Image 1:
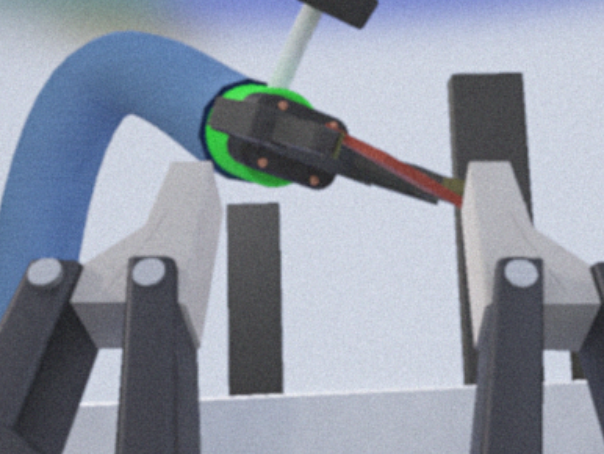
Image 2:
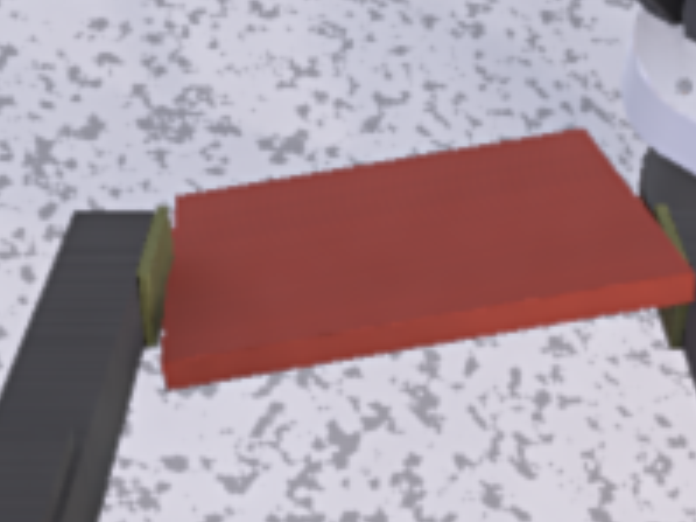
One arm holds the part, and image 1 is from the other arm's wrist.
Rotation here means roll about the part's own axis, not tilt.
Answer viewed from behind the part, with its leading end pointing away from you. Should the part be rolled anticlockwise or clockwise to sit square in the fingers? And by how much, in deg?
8° clockwise
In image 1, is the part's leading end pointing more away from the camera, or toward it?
Toward
